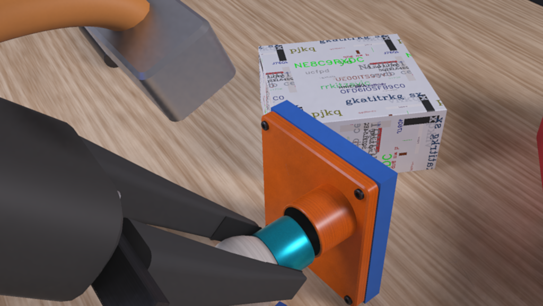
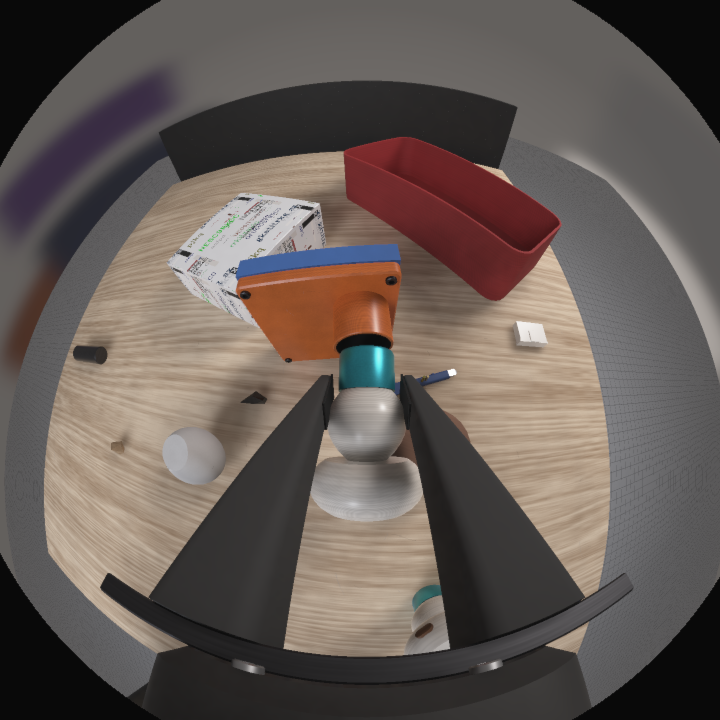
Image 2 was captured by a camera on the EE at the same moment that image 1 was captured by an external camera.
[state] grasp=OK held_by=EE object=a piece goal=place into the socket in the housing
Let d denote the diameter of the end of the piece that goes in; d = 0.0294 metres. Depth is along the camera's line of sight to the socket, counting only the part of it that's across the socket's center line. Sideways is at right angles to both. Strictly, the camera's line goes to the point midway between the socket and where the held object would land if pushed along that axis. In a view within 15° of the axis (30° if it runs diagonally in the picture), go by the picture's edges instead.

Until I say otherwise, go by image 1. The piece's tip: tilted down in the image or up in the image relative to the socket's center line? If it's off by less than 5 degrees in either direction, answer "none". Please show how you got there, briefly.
Tip at (298, 238)
20 mm back along its center line: (267, 258)
If it were straight, that would be at (269, 257)
The difference has a component of 0.4 px down in the image
At about 1.94 px/mm, that's 0.4 / 1.94 = 0.2 mm
Its tail end leans asin(0.2 / 20) = 1° that way, so its tip points up in the image
Answer: none
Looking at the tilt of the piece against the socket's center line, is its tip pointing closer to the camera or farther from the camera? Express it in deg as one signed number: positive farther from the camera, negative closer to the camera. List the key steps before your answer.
If it were straight, the piece would be seen about 63° from end-on
It's seen about 72° from end-on
Its tail end leans 72 - 63 = 9° farther from the camera, so its tip points closer to the camera
Answer: -9
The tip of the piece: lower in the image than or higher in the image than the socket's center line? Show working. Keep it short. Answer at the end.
Tip at (298, 238), socket at (301, 231)
Gap along the axis ≈ 3.4 mm
Pushed straight in, it lands at (303, 235)
Its miss has a component of 4.1 px down in the image
Scale that way ≈ 1.88 px/mm
Offset = 4.1 / 1.88 = 2.2 mm
Answer: lower
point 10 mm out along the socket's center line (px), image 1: (287, 240)
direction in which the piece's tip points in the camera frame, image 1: [0.81, -0.47, 0.34]
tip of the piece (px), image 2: (366, 353)
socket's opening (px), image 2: (363, 347)
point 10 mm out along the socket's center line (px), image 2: (365, 364)
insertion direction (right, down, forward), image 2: [-0.08, -0.92, 0.39]
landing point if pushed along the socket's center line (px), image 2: (366, 348)
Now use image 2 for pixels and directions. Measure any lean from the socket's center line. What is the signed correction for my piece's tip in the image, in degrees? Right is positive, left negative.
-4°
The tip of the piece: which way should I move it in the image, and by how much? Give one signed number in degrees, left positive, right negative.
4°
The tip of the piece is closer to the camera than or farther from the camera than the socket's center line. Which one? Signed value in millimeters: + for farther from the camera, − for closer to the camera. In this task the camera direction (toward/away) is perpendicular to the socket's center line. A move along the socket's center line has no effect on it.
+1.8
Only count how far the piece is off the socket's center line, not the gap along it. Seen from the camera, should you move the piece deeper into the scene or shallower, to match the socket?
Shallower
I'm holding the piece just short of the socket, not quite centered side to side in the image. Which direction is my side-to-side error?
Rightward.
